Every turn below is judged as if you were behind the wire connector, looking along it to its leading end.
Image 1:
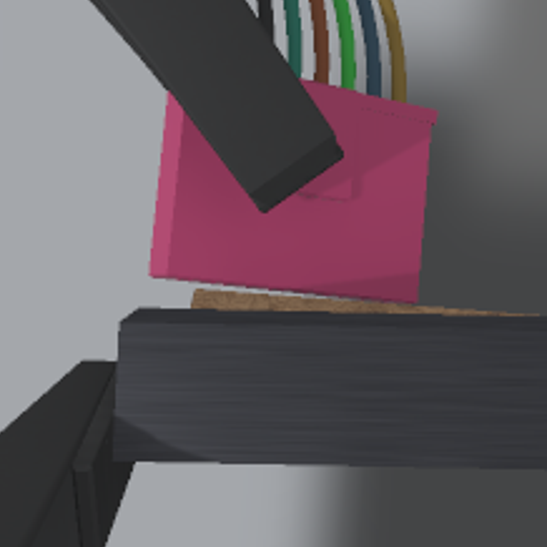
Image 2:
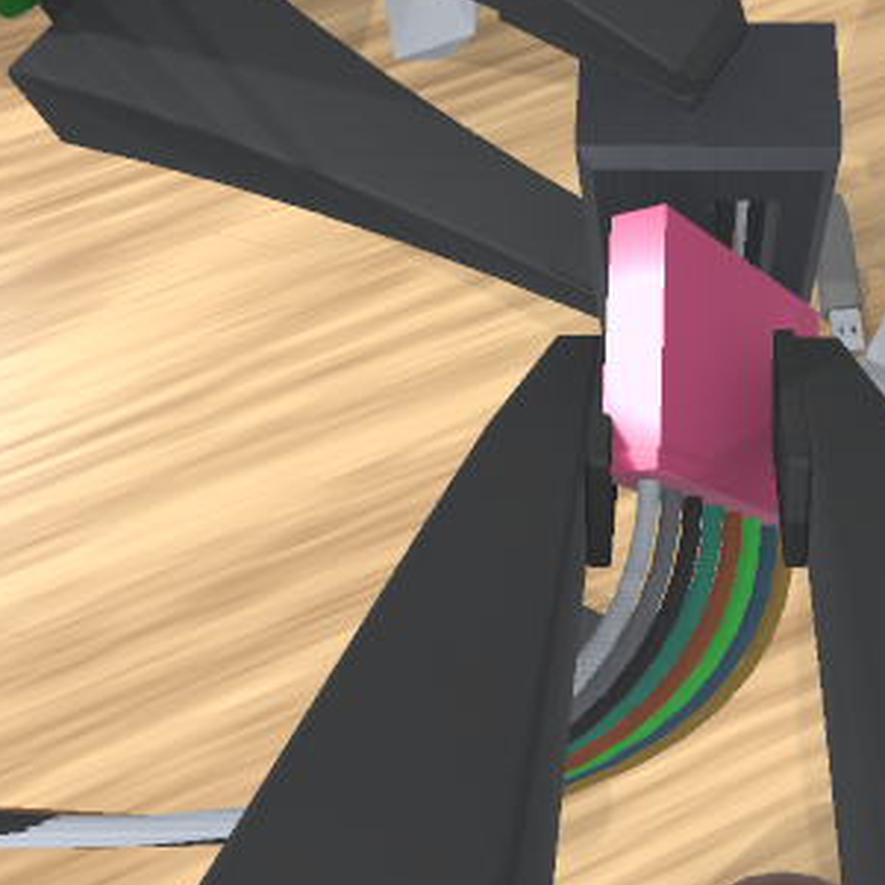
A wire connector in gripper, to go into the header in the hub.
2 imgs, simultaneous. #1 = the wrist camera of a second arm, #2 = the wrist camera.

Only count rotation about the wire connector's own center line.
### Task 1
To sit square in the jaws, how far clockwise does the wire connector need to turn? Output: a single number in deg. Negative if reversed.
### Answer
31
